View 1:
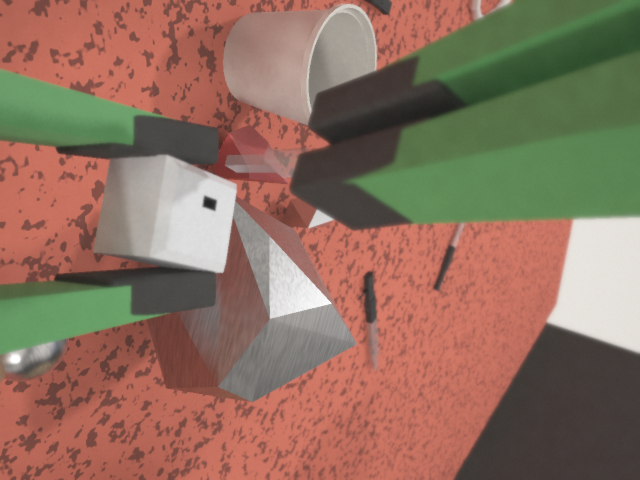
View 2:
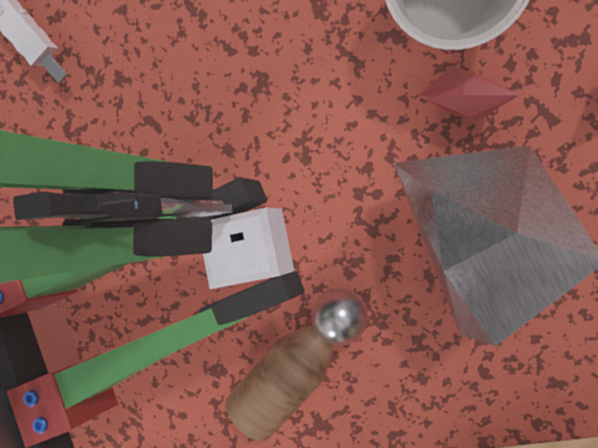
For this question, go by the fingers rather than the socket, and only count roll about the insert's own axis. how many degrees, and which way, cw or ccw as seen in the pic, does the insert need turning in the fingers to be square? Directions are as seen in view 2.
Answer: 8° cw

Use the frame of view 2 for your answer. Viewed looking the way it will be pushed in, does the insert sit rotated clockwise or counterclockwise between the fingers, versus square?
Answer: counterclockwise

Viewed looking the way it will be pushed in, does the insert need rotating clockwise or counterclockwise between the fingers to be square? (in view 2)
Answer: clockwise

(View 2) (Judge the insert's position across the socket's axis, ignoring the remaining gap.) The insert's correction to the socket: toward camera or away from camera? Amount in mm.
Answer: Toward camera, 1.6 mm.

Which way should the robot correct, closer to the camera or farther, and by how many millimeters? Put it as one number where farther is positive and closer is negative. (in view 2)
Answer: -1.6 mm

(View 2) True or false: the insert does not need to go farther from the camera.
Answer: True

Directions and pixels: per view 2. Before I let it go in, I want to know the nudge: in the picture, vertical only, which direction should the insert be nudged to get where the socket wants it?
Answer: Down

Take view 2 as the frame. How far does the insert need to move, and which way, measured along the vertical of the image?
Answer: 7.2 mm toward the bottom

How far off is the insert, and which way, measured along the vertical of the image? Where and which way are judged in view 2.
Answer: 7.2 mm toward the top
